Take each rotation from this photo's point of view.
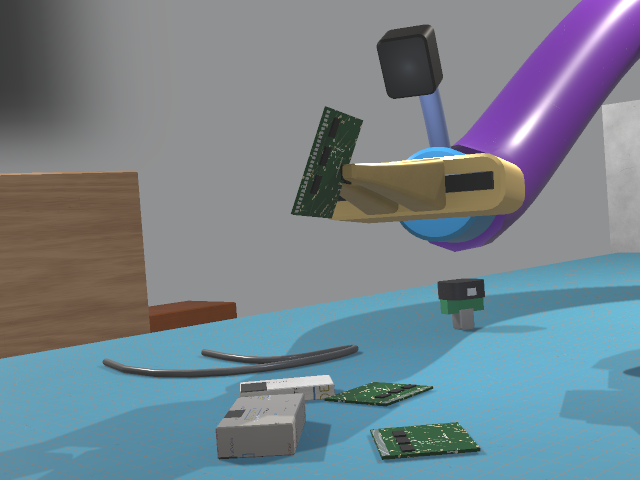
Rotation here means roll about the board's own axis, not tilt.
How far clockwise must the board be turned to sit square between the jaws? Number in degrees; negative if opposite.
-22.2
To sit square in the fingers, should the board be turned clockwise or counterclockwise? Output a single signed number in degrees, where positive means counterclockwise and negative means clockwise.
22.2
